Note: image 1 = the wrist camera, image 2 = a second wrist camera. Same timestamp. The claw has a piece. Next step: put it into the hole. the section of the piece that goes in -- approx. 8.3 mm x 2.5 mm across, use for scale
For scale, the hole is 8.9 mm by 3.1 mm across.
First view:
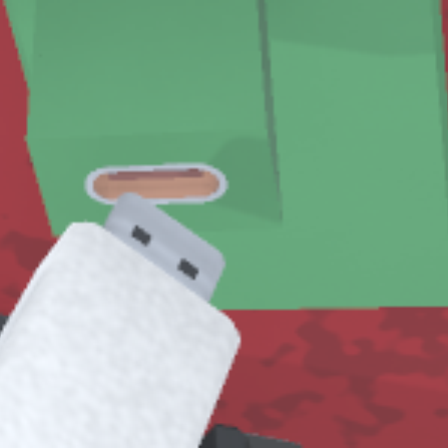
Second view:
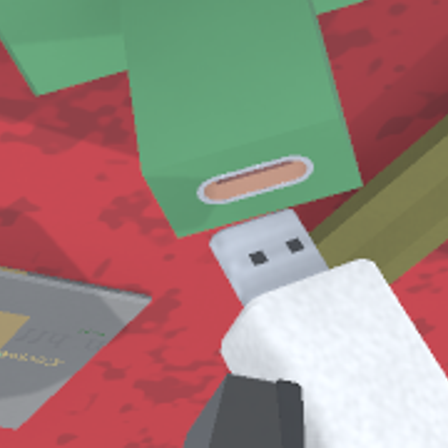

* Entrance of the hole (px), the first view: [155, 184]
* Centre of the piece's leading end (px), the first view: [171, 230]
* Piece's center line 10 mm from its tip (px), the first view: [122, 331]
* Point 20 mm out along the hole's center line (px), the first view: [156, 447]
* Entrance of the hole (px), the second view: [255, 180]
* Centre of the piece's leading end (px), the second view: [250, 225]
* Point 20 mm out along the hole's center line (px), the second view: [303, 415]
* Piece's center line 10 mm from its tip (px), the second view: [314, 334]
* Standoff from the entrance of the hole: 0.0040 m
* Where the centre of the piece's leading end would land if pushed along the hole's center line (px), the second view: [242, 183]
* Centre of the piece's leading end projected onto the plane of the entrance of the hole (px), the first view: [171, 183]

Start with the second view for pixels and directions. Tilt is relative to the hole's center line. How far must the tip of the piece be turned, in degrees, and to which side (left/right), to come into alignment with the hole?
19 degrees, right

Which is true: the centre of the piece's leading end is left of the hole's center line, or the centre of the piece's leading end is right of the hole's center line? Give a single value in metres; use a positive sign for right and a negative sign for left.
-0.0011

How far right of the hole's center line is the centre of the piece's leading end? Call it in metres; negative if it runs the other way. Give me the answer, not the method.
-0.0011

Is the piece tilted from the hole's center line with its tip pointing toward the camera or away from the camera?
Toward

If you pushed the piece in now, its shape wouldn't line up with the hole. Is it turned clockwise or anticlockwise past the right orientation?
It's turned clockwise past it.
